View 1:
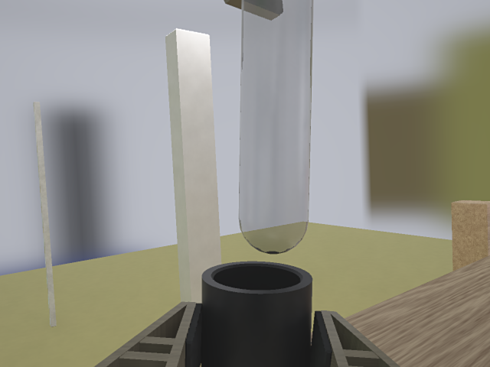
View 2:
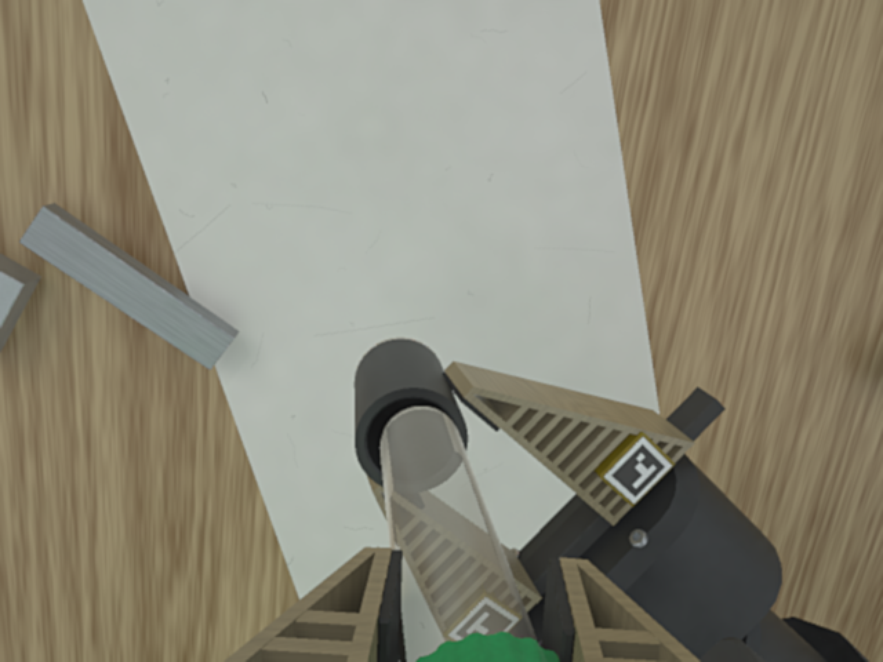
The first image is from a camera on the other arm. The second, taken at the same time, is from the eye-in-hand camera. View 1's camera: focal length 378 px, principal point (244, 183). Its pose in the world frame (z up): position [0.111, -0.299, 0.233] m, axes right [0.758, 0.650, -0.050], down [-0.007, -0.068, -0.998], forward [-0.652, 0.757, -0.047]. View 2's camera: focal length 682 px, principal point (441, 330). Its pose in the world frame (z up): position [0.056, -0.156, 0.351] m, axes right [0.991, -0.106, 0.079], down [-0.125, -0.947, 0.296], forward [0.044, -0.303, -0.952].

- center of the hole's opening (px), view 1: (256, 275)
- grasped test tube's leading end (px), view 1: (272, 252)
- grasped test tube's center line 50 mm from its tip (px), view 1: (276, 50)
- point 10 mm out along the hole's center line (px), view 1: (257, 234)
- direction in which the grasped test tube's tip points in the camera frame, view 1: [-0.01, 1.00, 0.05]
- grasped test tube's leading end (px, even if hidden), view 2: (417, 431)
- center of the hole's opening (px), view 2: (411, 441)
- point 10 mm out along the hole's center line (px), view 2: (415, 459)
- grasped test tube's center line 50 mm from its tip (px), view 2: (446, 557)
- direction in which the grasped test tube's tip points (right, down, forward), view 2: [-0.12, -0.25, 0.96]
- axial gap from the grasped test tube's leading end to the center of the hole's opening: 5.0 mm
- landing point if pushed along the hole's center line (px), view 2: (415, 423)
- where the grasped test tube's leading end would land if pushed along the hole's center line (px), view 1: (272, 272)

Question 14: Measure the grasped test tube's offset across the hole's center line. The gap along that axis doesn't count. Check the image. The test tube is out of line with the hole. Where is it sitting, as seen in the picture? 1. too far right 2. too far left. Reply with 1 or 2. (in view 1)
1

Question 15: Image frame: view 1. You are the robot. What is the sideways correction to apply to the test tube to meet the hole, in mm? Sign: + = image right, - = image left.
-3.8 mm

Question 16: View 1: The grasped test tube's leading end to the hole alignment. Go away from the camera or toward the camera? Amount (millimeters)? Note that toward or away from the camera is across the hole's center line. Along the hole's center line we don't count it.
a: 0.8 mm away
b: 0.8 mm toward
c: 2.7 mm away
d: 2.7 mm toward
d

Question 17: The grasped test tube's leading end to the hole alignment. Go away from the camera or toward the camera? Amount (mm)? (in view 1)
toward, 2.7 mm
